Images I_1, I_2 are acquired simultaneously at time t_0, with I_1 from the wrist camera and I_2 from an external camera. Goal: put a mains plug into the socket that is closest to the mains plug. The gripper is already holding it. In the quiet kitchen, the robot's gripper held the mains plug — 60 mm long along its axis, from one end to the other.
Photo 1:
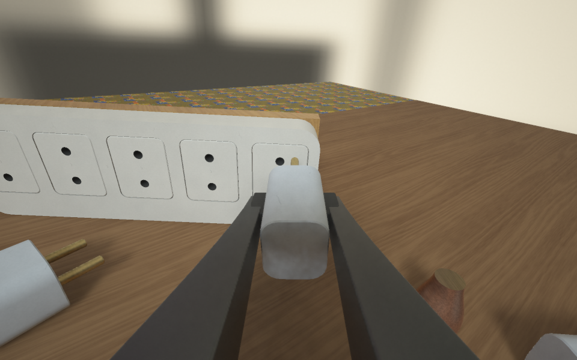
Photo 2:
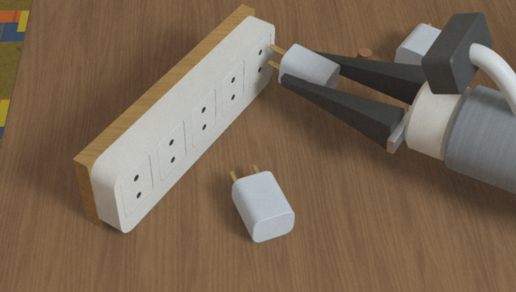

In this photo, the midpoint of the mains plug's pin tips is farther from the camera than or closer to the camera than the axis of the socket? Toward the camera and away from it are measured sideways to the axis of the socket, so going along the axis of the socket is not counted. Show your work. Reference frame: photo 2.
Photo 2: tip at (269, 54), socket at (260, 61)
Photo 1: tip at (294, 174), socket at (279, 176)
Let g be the gap along the axis, d the offset away from photo 2's camera, and s the offset downward in photo 2
s ≈ -8.5 mm
In photo 2 it looks 4.8 mm out along the axis: 0.92 g + 0.39 d = 4.8
In photo 1 it looks 8.8 mm across the axis (right is positive): 0.74 d - 0.67 s = 8.8
Solving: g = 3.4 mm, d = 4.2 mm
=> Farther
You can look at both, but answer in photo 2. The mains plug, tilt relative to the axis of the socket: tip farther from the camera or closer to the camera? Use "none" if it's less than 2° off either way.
Closer
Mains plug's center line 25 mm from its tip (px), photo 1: (294, 200)
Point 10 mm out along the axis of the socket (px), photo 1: (278, 184)
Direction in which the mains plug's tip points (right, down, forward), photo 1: [0.02, -0.53, 0.85]
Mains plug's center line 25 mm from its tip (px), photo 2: (294, 66)
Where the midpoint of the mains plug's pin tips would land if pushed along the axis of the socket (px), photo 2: (265, 52)
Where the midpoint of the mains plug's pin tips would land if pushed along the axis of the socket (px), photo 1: (294, 172)
